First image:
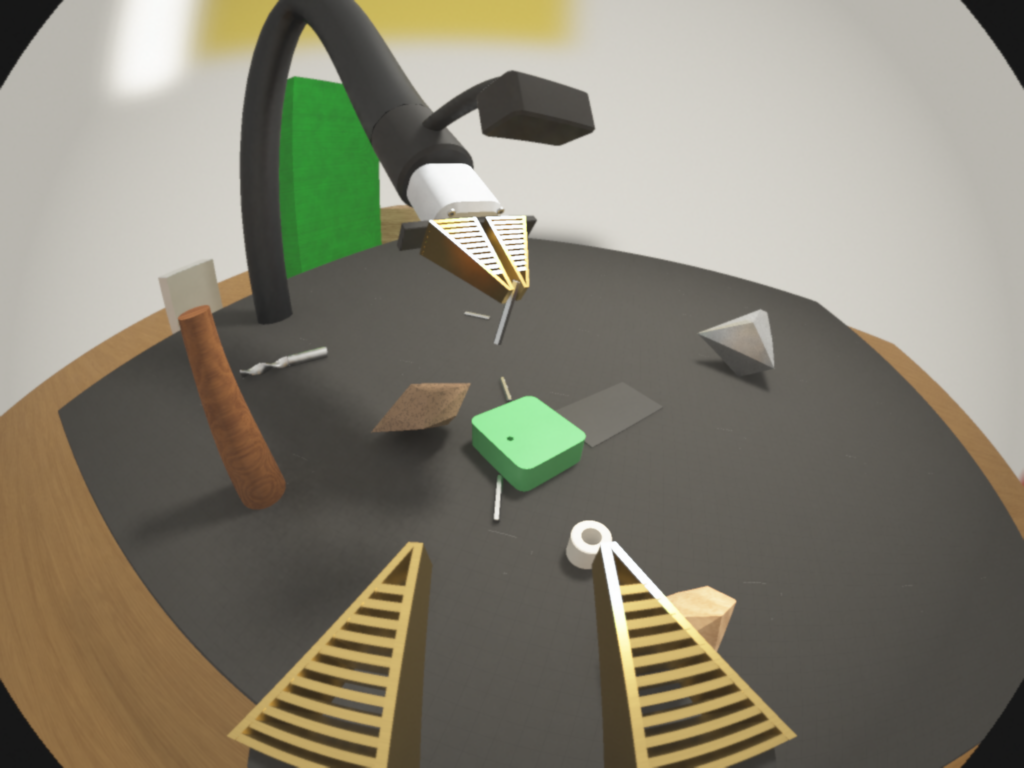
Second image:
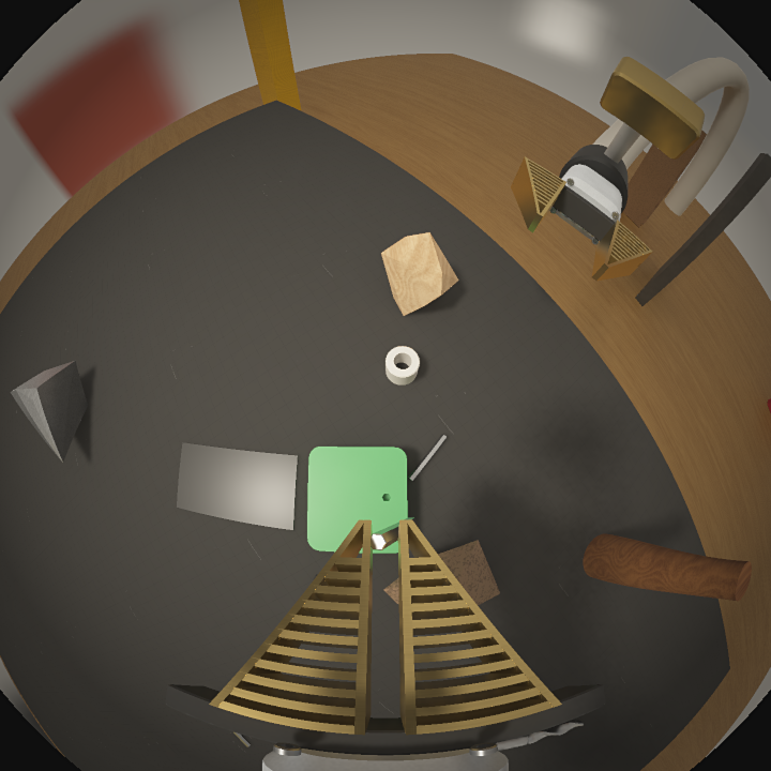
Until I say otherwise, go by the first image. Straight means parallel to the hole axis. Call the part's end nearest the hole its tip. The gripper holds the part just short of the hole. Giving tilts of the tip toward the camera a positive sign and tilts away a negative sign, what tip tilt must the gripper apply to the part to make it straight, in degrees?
-11°
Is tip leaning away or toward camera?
toward
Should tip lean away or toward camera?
away
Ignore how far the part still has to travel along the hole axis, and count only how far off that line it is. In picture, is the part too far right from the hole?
No
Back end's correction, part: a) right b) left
b
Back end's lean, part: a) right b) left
a
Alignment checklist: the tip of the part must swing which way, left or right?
right
